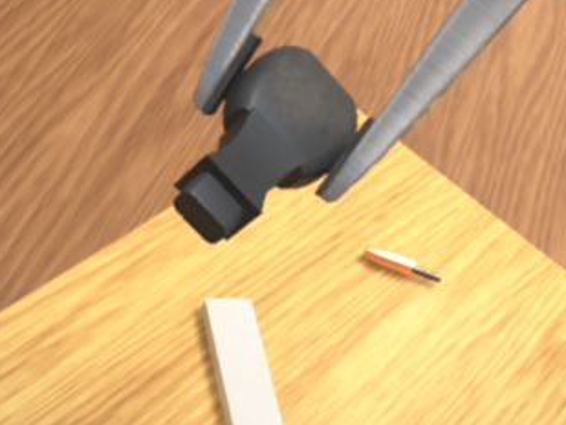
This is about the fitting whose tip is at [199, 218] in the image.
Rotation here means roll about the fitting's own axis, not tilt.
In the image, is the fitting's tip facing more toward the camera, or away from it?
Toward
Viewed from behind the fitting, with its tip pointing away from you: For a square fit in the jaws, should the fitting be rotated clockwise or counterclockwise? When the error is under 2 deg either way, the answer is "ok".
Clockwise
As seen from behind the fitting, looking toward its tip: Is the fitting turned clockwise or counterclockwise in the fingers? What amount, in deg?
Counterclockwise, 15 deg
